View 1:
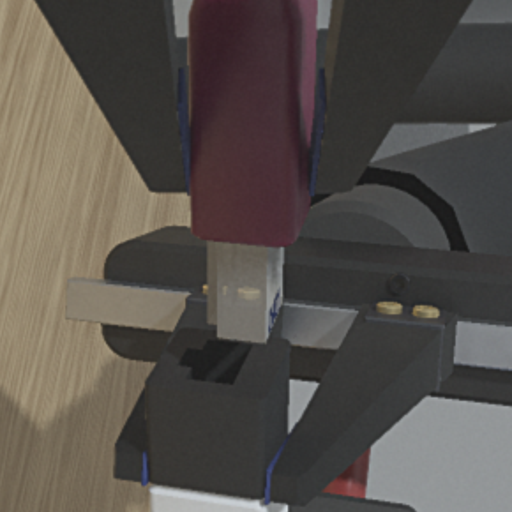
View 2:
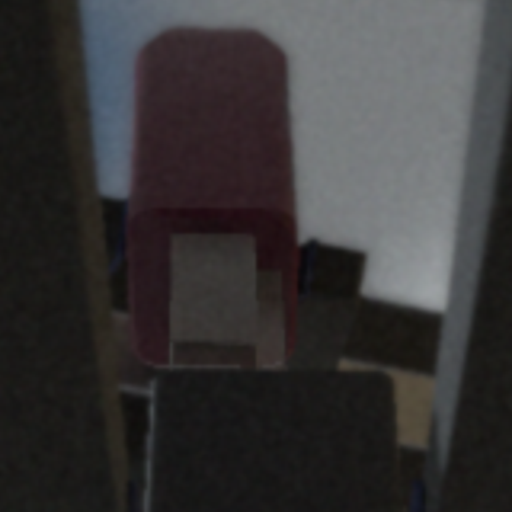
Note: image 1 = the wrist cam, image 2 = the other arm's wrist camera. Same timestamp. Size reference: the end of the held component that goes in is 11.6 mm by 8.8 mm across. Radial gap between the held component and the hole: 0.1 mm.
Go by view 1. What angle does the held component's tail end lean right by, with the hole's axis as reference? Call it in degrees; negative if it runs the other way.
1
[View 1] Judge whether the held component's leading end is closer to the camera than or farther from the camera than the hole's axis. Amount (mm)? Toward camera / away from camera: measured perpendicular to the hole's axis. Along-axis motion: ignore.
Closer, 1.1 mm
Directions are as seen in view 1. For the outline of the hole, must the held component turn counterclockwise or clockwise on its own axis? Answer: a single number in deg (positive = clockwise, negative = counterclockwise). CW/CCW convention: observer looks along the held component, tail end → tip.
1
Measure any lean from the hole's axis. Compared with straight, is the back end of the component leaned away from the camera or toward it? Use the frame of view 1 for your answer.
Toward the camera
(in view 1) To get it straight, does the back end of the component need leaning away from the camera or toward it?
Away from the camera
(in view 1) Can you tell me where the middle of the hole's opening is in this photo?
(220, 361)
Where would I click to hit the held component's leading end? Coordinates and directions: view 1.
(250, 321)
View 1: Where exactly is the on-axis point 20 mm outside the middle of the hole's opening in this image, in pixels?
(218, 230)
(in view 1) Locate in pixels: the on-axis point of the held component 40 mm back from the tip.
(254, 37)
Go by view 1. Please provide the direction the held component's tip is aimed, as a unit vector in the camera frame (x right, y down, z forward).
[-0.01, 0.92, 0.39]
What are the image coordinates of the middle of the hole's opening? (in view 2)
(272, 466)
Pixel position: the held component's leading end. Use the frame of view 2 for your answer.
(213, 406)
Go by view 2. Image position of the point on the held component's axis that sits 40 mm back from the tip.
(211, 137)
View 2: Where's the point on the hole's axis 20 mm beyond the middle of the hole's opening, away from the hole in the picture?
(271, 303)
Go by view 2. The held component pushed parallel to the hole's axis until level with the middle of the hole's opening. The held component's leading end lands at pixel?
(212, 466)
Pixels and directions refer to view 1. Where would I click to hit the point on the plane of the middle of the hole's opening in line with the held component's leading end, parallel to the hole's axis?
(250, 364)
